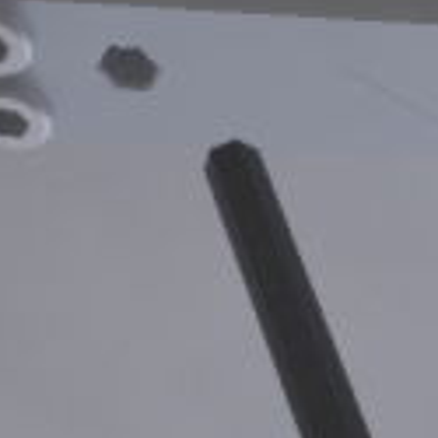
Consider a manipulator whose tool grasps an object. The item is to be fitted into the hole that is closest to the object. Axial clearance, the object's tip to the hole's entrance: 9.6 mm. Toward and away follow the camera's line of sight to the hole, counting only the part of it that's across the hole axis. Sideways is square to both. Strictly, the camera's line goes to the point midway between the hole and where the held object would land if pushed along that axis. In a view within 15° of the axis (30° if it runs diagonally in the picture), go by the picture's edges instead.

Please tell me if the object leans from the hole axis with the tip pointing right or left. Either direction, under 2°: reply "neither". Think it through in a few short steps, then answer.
Tip at [230, 157]
20 mm back along its center line: [299, 340]
If it were straight, that would be at [193, 354]
The difference has a component of 100.0 px right
At about 14.37 px/mm, that's 100.0 / 14.37 = 7.0 mm
Its tail end leans asin(7.0 / 20) = 20° that way, so its tip points left
Answer: Left
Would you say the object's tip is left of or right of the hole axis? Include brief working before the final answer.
Tip at [230, 157], hole at [127, 68]
Gap along the axis ≈ 9.6 mm
Pushed straight in, it lands at [246, 74]
Its miss has a component of 117.2 px right
Scale that way ≈ 12.95 px/mm
Offset = 117.2 / 12.95 = 9.1 mm
Answer: Right
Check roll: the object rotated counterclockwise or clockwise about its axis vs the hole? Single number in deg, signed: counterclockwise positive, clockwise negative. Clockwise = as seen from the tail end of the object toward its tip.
14
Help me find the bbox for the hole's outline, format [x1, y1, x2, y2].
[97, 48, 157, 88]
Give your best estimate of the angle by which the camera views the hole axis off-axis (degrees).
44°
